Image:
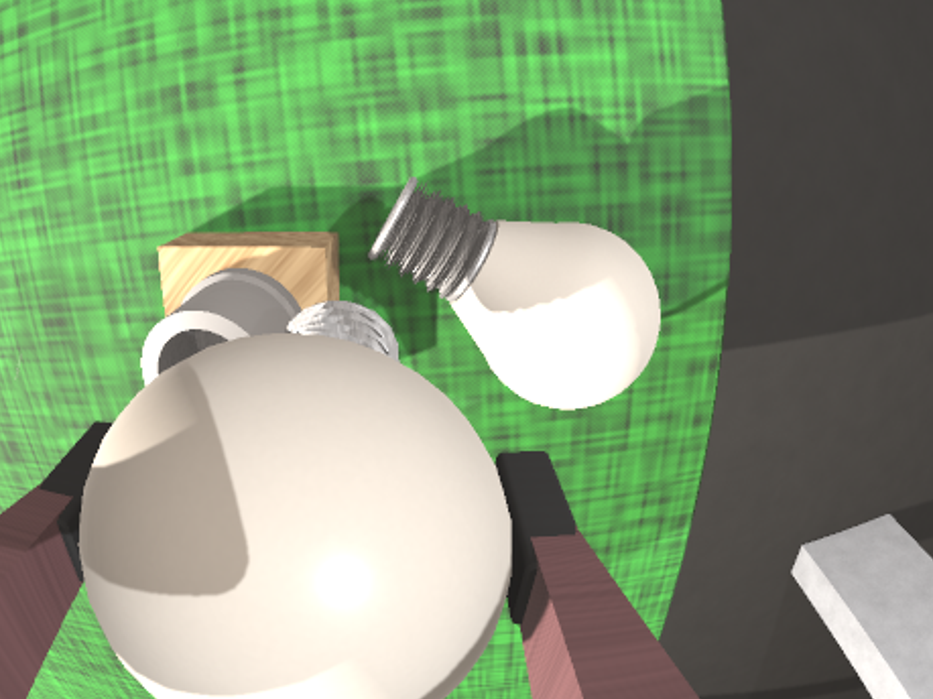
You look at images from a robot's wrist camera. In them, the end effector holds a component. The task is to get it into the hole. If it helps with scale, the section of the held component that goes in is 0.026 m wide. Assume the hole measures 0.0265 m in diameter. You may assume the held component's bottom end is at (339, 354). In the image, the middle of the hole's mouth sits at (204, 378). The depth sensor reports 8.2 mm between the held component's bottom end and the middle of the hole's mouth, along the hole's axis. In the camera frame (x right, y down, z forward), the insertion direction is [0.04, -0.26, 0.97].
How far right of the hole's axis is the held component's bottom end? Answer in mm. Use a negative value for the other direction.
36.0
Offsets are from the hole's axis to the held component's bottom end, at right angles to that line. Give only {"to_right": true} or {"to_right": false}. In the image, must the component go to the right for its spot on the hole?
{"to_right": false}
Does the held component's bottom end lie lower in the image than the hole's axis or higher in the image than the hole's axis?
Higher
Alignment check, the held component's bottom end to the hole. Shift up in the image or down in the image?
Down
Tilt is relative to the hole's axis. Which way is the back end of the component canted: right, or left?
It's canted right.
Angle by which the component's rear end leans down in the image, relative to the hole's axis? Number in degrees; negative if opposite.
1
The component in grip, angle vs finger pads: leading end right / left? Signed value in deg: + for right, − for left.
0
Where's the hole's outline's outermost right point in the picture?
(254, 381)
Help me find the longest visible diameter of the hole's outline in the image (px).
105 px
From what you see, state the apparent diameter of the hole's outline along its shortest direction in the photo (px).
85 px
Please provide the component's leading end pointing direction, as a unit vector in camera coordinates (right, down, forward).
[0.00, -0.28, 0.96]
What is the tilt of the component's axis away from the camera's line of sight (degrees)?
25°
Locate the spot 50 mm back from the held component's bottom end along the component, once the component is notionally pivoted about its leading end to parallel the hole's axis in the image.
(286, 497)
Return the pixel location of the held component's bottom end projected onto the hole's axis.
(192, 393)
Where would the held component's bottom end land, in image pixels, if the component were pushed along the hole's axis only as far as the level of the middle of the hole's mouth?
(345, 339)
